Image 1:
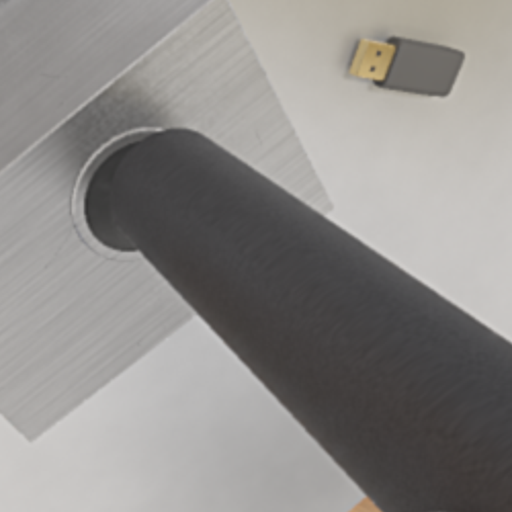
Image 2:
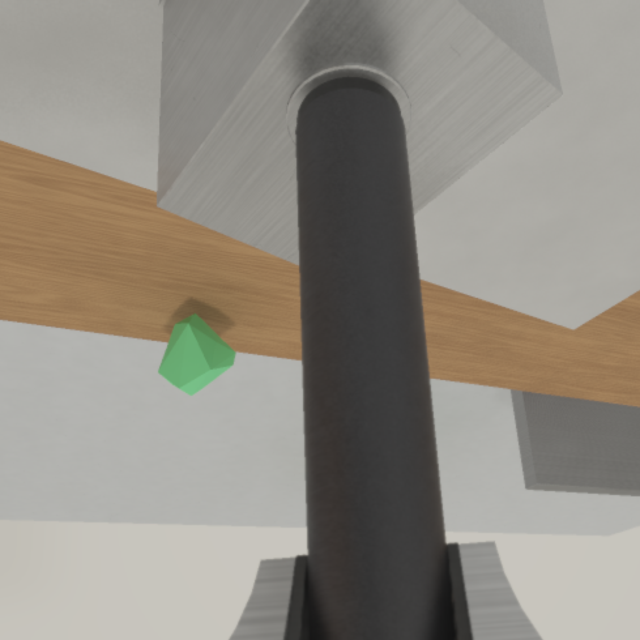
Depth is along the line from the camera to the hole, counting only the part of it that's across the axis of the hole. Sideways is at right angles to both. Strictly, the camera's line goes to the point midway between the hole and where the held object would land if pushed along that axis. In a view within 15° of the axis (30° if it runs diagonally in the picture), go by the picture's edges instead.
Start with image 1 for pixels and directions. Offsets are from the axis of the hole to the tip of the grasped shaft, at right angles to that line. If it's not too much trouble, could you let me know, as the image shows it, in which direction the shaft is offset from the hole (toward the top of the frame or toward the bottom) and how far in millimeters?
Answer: Toward the top of the frame, 5 mm
